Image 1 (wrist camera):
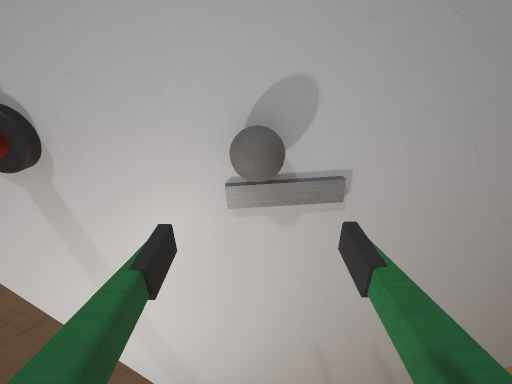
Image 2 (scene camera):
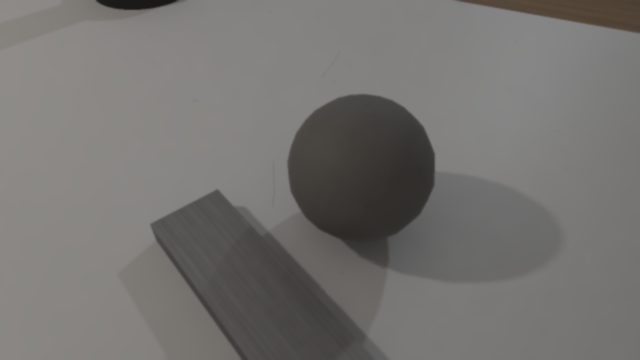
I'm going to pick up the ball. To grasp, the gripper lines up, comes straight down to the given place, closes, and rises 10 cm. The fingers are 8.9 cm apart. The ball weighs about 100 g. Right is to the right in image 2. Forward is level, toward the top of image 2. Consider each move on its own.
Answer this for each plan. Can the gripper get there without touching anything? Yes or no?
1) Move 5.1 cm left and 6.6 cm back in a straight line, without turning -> Yes
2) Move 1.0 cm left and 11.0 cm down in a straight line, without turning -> Yes
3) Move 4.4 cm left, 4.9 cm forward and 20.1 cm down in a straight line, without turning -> No
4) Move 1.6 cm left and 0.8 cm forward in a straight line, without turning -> Yes
